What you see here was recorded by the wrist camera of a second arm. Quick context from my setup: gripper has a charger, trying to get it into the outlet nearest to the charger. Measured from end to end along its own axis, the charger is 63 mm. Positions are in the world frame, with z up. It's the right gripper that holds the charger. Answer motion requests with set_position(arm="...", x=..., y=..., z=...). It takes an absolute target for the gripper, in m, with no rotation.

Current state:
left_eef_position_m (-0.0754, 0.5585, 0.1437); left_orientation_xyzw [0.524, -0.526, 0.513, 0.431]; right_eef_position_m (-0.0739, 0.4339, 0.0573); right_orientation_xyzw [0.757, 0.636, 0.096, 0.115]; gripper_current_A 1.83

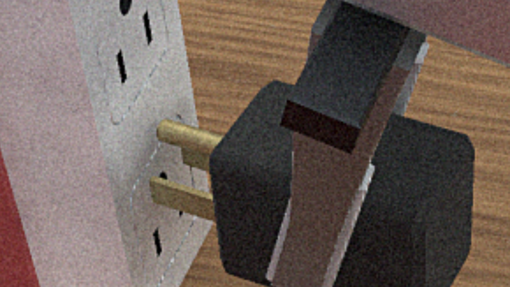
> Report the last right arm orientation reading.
[0.757, 0.636, 0.096, 0.115]
